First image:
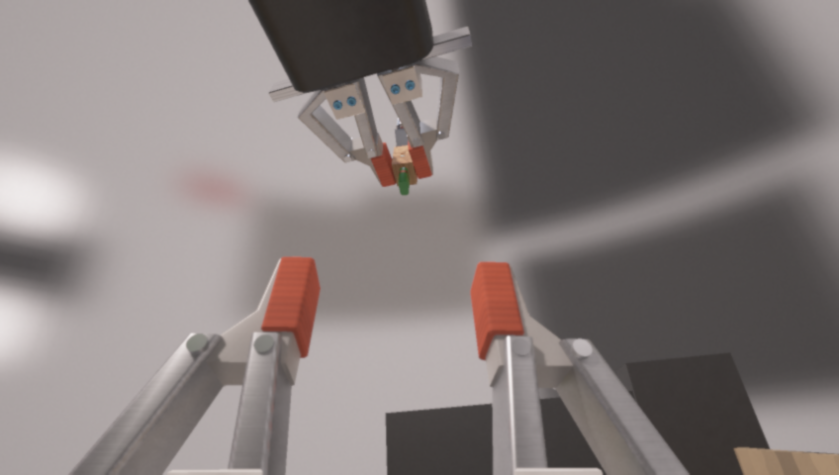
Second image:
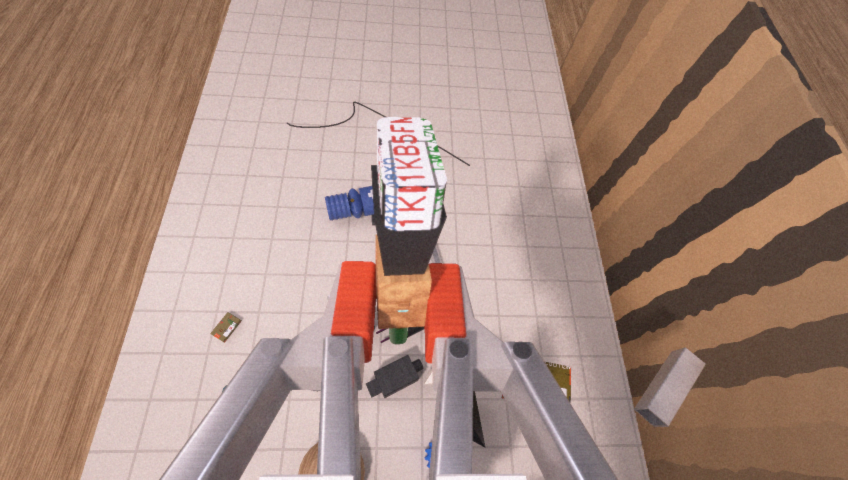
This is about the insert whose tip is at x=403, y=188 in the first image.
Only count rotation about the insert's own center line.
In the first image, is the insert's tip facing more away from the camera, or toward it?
toward
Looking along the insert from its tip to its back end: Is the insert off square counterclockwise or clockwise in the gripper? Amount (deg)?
clockwise, 6°
